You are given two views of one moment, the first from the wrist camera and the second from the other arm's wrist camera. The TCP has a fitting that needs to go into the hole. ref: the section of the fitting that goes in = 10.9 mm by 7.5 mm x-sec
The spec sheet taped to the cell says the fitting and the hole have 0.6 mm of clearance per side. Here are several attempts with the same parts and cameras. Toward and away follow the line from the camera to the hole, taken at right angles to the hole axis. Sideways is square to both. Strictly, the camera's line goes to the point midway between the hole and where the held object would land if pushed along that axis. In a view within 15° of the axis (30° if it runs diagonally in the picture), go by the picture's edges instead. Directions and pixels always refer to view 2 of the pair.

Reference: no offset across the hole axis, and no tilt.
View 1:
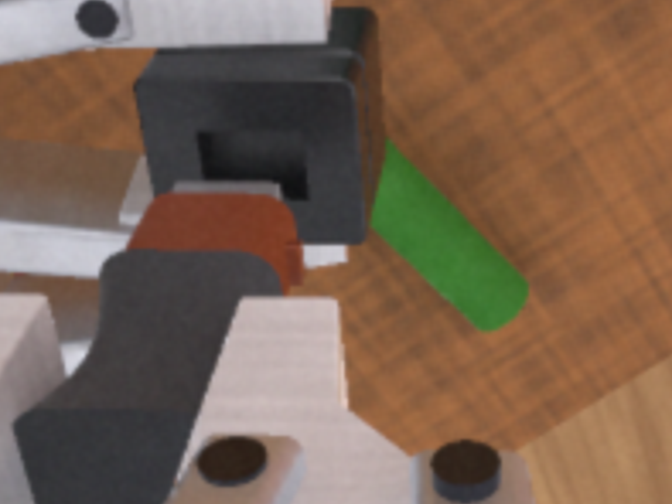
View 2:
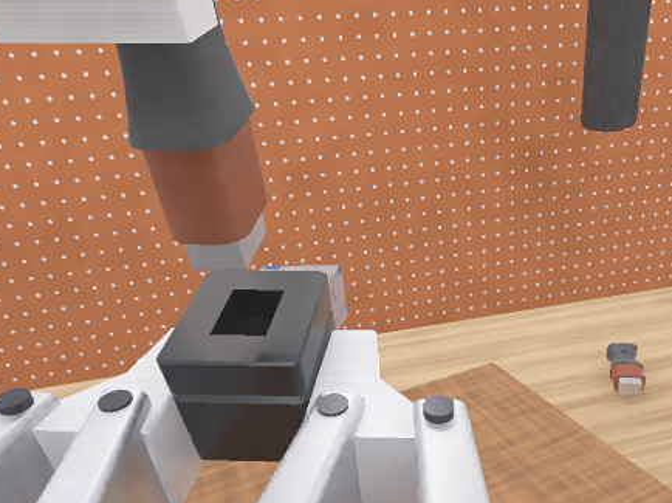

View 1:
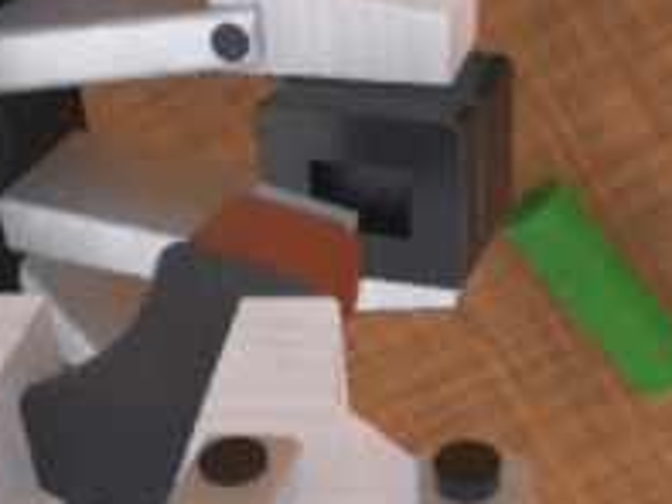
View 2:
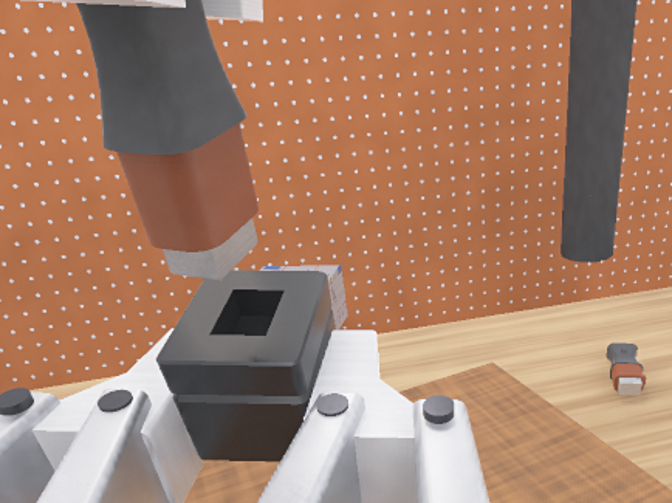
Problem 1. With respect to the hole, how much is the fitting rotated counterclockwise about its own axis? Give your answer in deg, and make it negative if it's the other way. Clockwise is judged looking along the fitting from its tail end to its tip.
-12

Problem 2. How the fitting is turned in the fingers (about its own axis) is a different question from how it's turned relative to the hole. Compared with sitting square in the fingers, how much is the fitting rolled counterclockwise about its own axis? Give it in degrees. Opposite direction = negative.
-12

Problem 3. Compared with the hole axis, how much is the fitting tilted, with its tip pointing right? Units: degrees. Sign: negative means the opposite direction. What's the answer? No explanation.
-1

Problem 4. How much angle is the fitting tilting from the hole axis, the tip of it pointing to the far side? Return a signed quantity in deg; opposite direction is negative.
-2

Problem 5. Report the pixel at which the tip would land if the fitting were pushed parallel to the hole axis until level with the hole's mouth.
[235, 318]

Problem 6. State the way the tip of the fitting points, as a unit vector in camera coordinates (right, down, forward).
[0.01, 0.77, 0.64]

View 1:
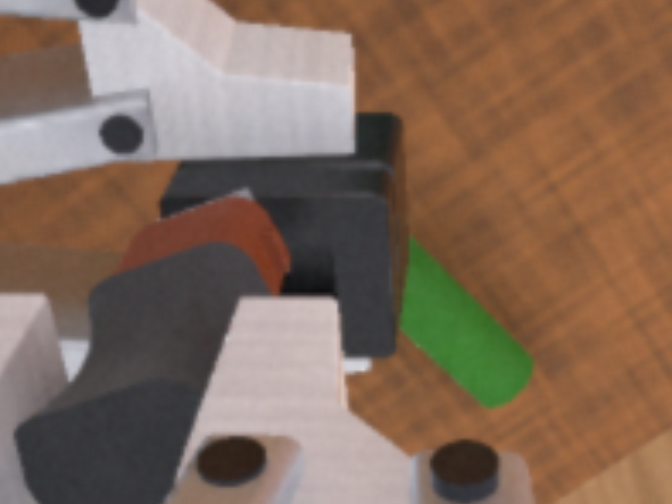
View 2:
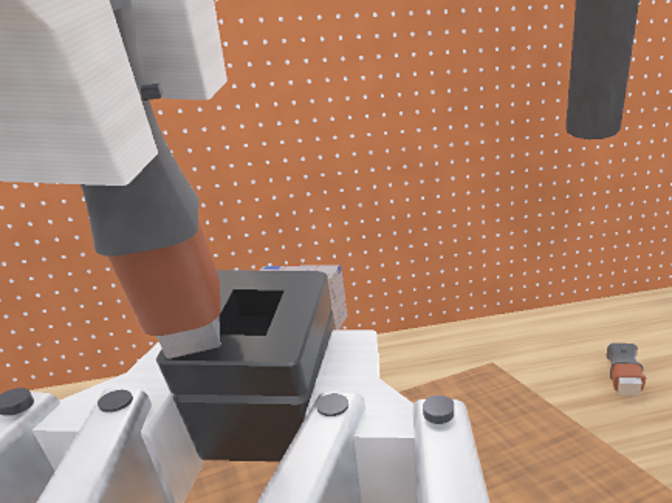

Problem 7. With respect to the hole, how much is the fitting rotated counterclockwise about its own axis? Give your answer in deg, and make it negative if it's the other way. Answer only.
20

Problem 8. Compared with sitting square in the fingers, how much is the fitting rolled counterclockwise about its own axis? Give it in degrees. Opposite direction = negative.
20

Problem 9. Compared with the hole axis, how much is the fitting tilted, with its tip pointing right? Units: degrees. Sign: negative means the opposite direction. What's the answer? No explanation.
1

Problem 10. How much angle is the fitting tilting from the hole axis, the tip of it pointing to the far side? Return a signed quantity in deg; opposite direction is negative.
-3

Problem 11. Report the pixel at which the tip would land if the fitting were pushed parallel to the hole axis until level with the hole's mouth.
[195, 335]

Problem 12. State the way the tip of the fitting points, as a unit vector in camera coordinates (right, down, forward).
[0.05, 0.77, 0.63]

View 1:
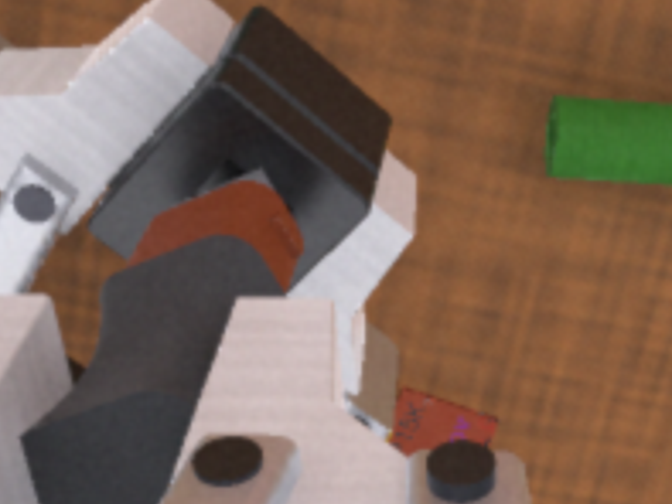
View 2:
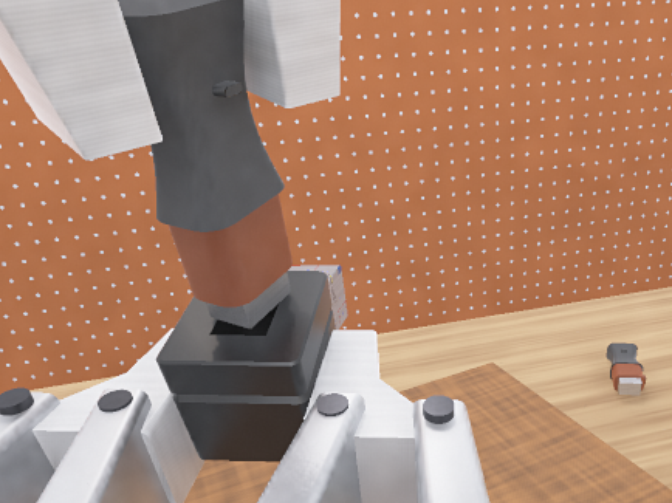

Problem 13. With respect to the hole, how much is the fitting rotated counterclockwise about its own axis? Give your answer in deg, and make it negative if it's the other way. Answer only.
-22

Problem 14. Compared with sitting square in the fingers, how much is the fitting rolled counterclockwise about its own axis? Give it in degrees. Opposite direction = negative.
24

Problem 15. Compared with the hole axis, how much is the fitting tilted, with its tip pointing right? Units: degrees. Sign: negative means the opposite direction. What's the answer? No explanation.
0

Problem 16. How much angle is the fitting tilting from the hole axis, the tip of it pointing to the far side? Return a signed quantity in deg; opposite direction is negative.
0

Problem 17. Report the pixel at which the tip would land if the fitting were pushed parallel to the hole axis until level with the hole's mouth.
[252, 306]

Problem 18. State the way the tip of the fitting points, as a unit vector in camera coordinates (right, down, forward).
[0.01, 0.75, 0.66]

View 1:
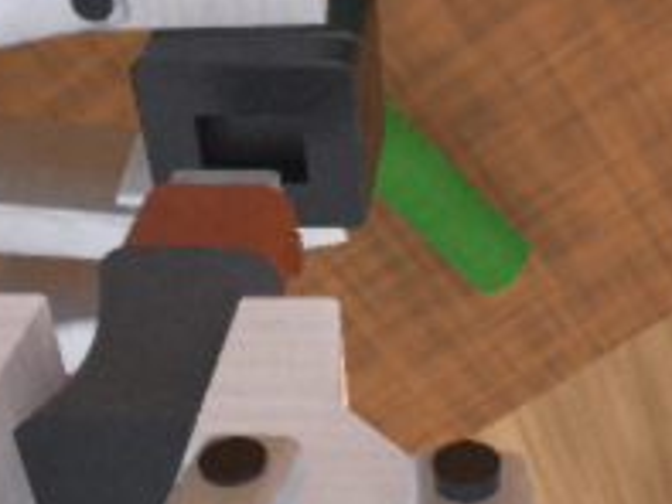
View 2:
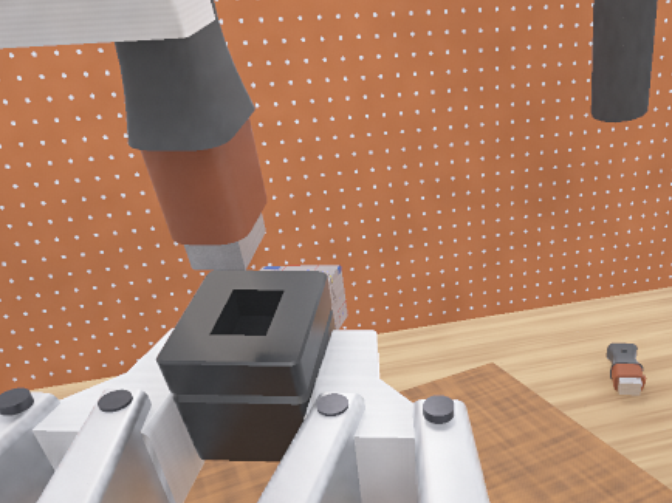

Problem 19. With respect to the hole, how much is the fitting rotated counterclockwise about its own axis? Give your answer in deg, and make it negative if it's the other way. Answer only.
0

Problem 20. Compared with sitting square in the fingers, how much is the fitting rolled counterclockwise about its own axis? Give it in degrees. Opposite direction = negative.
0

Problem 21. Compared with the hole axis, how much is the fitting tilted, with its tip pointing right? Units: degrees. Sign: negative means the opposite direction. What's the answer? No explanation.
0

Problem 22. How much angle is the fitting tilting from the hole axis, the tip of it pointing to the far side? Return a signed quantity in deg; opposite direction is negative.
0

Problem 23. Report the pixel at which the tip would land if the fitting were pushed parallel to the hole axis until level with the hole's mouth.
[248, 311]

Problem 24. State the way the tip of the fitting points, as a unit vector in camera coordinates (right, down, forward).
[0.01, 0.75, 0.66]

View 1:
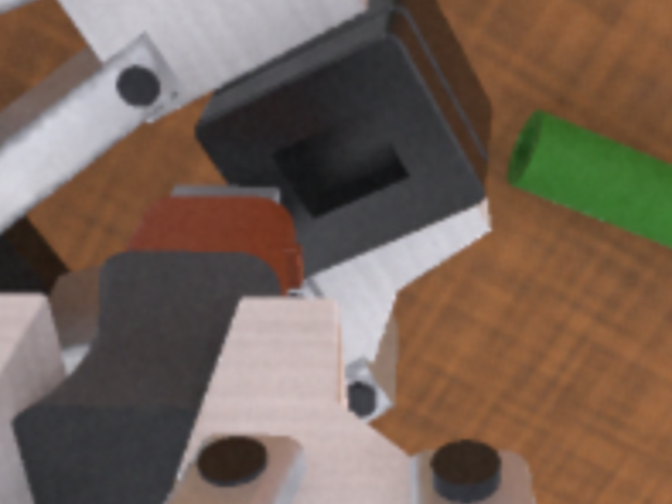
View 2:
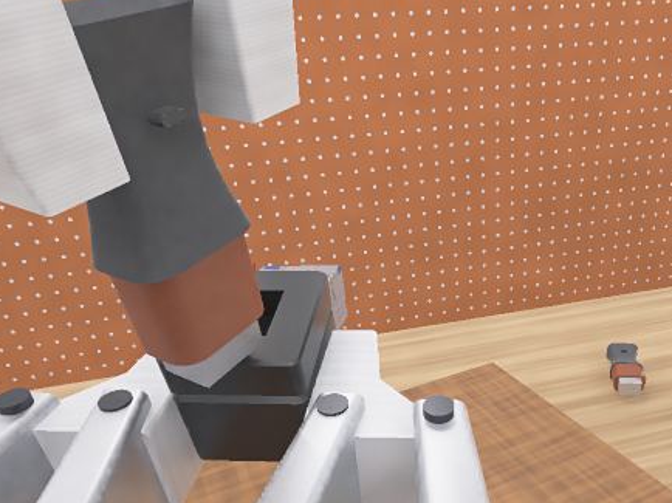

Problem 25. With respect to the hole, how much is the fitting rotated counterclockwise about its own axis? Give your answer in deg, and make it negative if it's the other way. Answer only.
-26

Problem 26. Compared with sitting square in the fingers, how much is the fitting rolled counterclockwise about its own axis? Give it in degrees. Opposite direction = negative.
0

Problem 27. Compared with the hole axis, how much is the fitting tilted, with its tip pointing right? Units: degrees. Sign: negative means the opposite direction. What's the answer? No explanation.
0

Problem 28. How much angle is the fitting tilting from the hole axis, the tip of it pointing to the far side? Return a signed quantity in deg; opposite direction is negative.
-1

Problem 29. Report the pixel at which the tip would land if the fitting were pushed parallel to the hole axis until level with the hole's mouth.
[220, 366]

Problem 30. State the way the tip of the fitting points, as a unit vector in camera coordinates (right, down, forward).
[0.02, 0.76, 0.65]
